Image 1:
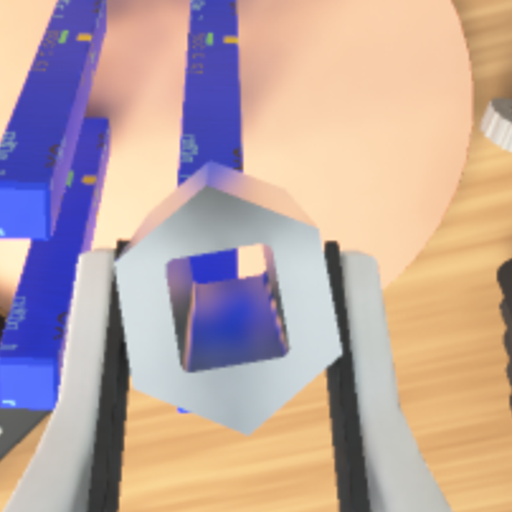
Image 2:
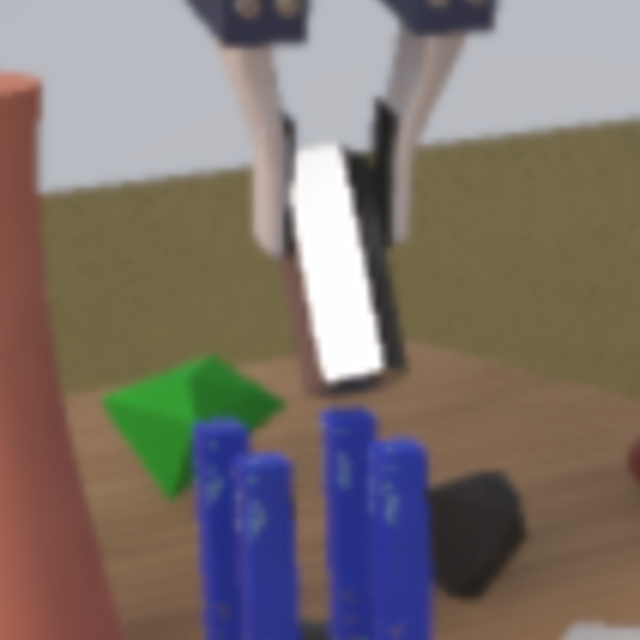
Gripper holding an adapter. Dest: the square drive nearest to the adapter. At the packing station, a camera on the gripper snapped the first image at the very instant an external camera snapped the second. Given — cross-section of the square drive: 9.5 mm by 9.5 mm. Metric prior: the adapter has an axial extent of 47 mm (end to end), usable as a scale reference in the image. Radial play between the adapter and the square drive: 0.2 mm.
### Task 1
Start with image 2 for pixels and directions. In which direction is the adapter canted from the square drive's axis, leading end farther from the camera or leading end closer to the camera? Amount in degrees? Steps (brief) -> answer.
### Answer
If it were straight, the adapter would be seen about 77° from end-on
It's seen about 104° from end-on
Its back end leans 104 - 77 = 27° farther from the camera, so its leading end points closer to the camera
Answer: closer, 27 degrees
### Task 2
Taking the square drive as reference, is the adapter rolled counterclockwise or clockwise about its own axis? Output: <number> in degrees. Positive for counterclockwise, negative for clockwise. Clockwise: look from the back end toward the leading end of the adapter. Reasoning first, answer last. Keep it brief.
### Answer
Across its leading end, its midline runs from (315, 386) to (397, 382)
Matched to the square drive, that would run from (312, 389) to (400, 380)
So it's rolled about 11° counterclockwise
Answer: 11
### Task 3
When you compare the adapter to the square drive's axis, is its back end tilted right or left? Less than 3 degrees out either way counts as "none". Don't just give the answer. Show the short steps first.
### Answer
Leading end at (357, 384)
30 mm back along its center line: (330, 244)
If it were straight, that would be at (351, 237)
The difference has a component of 21.5 px left
At about 4.93 px/mm, that's 21.5 / 4.93 = 4.4 mm
Its back end leans asin(4.4 / 30) = 8° that way, so its leading end points right
Answer: left
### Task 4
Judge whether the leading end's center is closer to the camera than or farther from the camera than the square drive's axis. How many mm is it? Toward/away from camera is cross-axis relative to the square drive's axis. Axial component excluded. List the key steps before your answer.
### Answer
Image 2: leading end at (357, 384), square drive at (349, 411)
Image 1: leading end at (223, 241), square drive at (210, 218)
Let g be the gap along the axis, d the offset away from image 2's camera, and s the offset to the right in image 2
s ≈ 1.8 mm
In image 2 it looks 5.3 mm out along the axis: 0.97 g + 0.23 d = 5.3
In image 1 it looks 3.0 mm out along the axis: 0.56 g - 0.79 d + 0.25 s = 3.0
Solving: g = 5.3 mm, d = 0.6 mm
Answer: farther, 0.6 mm
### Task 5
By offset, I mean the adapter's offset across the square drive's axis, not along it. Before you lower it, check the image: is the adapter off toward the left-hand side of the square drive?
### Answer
No
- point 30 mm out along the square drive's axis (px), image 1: (207, 372)
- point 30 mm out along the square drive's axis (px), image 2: (343, 264)
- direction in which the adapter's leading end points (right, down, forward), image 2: [0.19, 0.98, -0.10]
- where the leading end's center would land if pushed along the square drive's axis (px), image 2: (358, 410)
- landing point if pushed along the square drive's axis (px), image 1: (223, 218)
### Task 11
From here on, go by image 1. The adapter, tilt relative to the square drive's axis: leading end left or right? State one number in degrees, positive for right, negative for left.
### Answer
0
